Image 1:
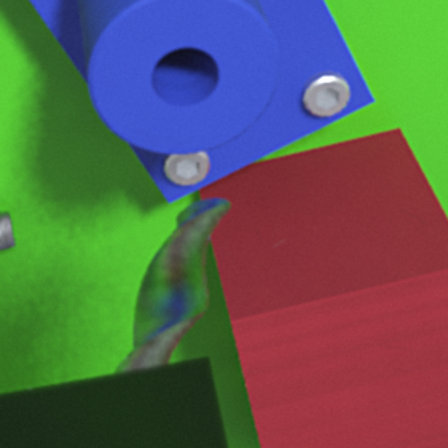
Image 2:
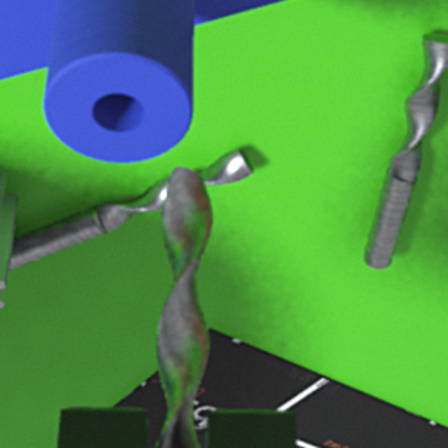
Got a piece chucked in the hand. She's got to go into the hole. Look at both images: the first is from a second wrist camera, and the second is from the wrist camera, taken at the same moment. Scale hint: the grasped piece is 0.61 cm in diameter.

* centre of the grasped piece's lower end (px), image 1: (203, 213)
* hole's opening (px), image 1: (185, 77)
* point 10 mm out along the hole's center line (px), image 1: (200, 134)
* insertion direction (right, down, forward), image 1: [-0.12, -0.55, 0.83]
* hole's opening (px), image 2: (118, 113)
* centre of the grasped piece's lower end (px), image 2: (189, 175)
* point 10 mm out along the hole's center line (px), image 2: (114, 170)
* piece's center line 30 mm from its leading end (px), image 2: (179, 426)
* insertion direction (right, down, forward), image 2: [0.02, -0.77, 0.63]
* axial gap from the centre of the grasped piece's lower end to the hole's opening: 10 mm
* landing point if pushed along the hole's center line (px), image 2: (189, 118)
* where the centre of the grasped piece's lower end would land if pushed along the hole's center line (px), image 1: (188, 153)
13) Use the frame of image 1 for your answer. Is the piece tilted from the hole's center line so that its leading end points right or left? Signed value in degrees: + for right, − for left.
21
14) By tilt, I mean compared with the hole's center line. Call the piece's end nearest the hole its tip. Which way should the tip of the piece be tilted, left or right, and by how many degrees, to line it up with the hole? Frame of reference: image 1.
Left, 21 degrees
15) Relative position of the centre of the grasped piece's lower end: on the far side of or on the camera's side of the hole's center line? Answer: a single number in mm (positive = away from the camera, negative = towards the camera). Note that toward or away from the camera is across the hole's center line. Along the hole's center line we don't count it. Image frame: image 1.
9
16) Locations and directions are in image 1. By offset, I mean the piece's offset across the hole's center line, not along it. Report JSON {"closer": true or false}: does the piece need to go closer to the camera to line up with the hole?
{"closer": true}
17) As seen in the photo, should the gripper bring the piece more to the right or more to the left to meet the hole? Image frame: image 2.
It should bring it more to the left.
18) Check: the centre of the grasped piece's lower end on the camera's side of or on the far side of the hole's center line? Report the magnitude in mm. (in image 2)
0 mm
